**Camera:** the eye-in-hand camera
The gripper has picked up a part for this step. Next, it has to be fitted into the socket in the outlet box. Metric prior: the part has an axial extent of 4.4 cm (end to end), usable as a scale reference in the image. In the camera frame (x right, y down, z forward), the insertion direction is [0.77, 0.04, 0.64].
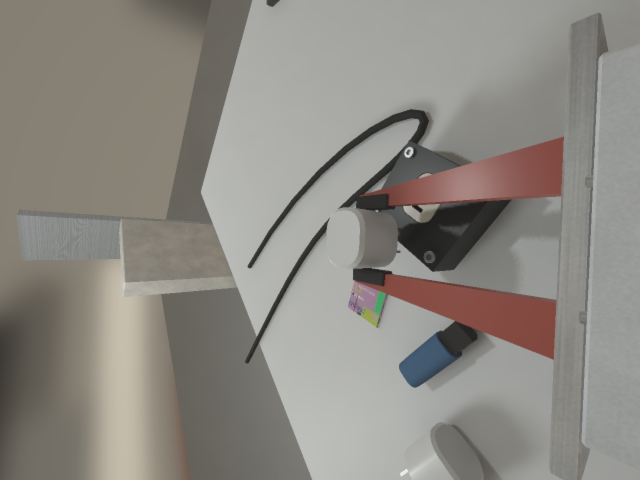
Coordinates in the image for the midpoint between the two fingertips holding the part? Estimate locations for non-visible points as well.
(358, 238)
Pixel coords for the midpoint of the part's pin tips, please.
(396, 240)
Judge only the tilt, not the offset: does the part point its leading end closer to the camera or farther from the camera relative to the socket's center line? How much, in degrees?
0°
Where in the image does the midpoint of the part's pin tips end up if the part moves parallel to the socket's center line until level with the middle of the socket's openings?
(399, 240)
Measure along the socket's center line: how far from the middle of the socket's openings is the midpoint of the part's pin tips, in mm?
3 mm
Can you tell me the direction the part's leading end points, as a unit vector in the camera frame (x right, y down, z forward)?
[0.77, 0.04, 0.64]
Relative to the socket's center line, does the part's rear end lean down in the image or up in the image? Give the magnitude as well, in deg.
0°
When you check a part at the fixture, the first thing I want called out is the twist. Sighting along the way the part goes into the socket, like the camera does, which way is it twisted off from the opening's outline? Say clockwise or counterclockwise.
counterclockwise
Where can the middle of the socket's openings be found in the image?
(423, 198)
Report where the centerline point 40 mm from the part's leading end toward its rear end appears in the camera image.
(347, 238)
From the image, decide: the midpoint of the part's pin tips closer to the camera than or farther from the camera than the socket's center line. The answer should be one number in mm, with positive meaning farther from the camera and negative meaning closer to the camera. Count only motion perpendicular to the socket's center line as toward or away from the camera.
10
